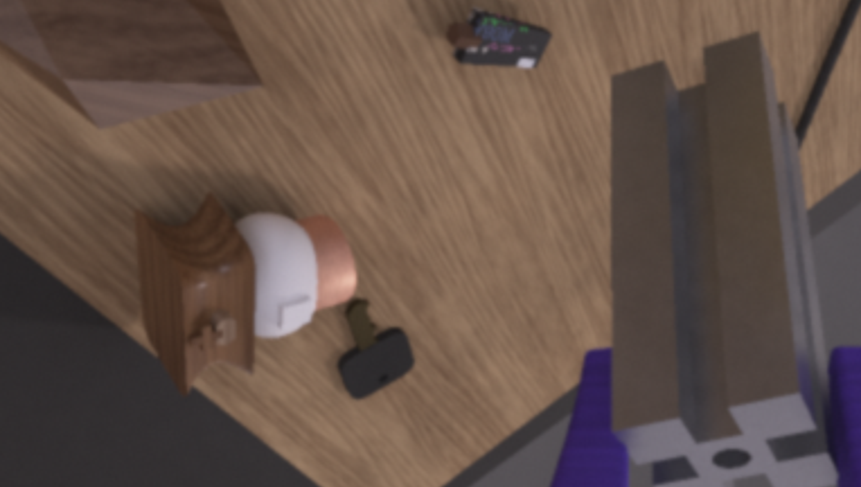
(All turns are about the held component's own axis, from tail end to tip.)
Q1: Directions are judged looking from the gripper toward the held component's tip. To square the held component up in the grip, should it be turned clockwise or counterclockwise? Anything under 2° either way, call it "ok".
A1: clockwise
